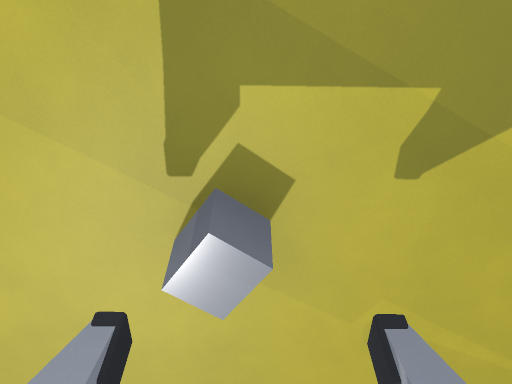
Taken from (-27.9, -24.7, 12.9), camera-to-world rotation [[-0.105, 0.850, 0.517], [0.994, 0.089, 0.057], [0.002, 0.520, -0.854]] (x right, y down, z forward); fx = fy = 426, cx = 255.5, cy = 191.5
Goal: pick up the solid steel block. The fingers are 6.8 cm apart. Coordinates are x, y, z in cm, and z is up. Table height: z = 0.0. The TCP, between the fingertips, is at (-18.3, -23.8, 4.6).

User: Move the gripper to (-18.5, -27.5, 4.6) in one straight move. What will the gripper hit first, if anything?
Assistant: Nothing
